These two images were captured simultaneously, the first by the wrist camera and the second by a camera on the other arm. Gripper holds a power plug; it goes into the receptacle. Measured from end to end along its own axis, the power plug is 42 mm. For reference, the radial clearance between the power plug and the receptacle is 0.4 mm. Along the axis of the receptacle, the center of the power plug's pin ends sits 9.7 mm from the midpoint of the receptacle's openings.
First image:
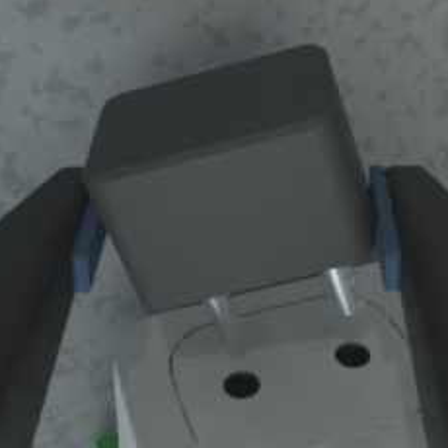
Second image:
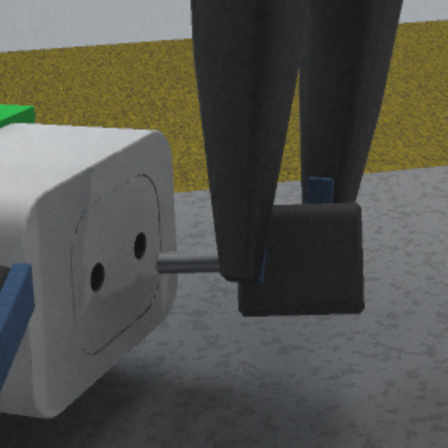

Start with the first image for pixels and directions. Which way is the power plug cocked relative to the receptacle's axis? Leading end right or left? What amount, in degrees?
Right, 16°

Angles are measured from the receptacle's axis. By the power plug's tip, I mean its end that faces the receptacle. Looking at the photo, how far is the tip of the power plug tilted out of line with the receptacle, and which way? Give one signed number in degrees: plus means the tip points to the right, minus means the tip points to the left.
16°

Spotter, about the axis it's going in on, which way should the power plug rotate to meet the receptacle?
Counterclockwise

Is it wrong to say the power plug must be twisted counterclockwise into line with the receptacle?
No

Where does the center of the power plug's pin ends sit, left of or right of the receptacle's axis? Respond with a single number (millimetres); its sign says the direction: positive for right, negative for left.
-1.3

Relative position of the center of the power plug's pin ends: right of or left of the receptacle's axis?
Left

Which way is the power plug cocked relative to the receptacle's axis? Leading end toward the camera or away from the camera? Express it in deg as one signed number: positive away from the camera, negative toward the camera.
6

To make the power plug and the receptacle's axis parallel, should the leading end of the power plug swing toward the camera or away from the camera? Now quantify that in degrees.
Toward, 6°

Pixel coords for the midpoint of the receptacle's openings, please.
[298, 369]

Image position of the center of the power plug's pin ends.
[290, 321]

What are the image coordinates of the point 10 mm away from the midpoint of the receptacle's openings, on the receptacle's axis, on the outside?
[298, 317]

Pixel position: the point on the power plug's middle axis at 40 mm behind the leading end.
[210, 114]

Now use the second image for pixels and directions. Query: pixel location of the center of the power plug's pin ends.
[164, 262]

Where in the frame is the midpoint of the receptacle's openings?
[119, 261]

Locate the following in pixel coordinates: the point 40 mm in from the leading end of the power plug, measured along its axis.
[355, 257]

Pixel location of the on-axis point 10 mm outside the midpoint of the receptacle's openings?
[162, 264]

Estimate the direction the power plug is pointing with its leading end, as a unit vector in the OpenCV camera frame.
[-1.00, 0.03, 0.02]

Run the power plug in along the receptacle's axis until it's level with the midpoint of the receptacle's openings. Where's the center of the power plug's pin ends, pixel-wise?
[122, 258]

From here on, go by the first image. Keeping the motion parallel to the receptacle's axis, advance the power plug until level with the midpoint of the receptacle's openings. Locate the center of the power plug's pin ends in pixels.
[290, 371]

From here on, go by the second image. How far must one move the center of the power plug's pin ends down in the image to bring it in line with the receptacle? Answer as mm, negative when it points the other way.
0.5

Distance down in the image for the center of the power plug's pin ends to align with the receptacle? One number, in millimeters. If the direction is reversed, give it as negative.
0.5
